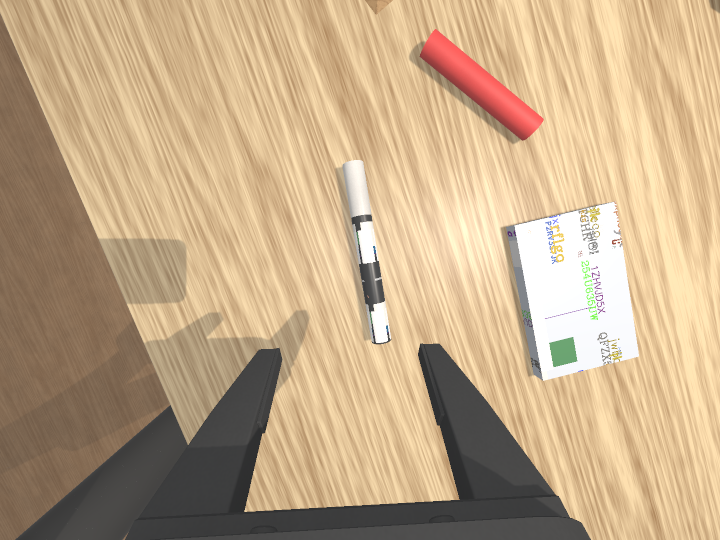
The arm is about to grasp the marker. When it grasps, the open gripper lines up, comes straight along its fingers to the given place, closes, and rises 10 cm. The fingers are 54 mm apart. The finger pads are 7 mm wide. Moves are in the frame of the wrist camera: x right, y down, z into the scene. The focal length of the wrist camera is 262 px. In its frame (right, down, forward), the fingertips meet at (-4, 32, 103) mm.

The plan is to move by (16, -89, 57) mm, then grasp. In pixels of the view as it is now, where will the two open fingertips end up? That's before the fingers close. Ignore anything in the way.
(335, 176) and (423, 176)

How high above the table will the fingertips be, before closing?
51 mm

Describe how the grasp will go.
The fingers miss it, and close on air.
